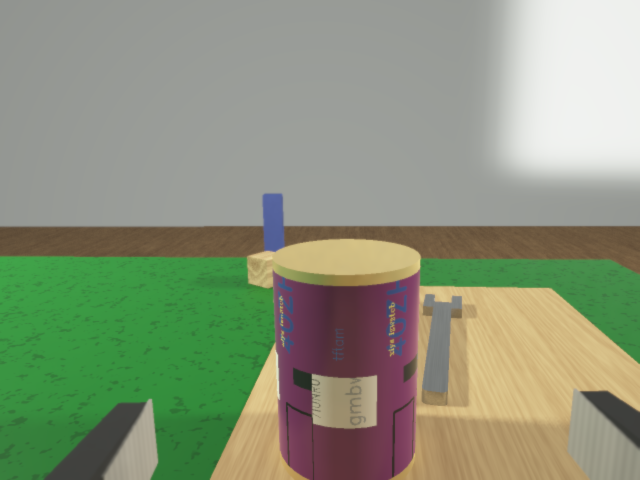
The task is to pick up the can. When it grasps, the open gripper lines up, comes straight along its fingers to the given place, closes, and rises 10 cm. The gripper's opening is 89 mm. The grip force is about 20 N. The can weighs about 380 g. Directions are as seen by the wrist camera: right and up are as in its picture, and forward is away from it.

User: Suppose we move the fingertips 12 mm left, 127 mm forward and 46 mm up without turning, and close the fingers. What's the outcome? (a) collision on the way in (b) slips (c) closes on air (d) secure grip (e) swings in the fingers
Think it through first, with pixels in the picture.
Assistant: Open fingertips: [222, 228] and [408, 225]
Their height above the table: 126 mm
Way in: clear.
Between the pads: nothing. They close 9 mm to the side of it.
Answer: c

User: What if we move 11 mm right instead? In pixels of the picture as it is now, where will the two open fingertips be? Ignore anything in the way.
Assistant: [207, 430] and [621, 420]

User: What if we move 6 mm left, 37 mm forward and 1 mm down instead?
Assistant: [177, 382] and [482, 375]

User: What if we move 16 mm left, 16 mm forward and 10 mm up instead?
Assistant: [114, 366] and [474, 357]
